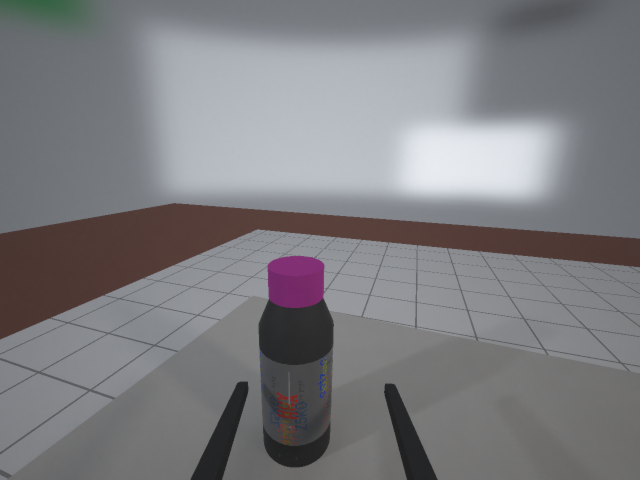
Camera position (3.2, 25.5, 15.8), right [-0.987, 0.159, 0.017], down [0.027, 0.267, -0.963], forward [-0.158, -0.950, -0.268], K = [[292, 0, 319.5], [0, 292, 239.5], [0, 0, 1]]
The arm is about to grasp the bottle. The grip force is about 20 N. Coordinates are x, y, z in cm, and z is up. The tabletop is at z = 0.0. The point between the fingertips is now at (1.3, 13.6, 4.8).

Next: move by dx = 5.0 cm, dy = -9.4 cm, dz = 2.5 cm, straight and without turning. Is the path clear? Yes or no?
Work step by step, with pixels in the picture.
Path of the gripper's tip: (316, 386) to (233, 274)
Height above the table: 4.8 cm to 7.3 cm
After 4.5 cm, a finger hits the bottle at (331, 353).
Answer: No

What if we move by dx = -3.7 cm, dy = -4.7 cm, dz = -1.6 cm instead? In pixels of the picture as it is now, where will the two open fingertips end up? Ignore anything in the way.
(310, 348) and (408, 350)

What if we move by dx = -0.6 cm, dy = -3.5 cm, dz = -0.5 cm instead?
(262, 349) and (372, 351)

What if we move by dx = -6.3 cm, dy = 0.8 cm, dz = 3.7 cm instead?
(380, 320) and (523, 322)

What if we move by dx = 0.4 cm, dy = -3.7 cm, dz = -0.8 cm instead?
(246, 354) and (355, 355)
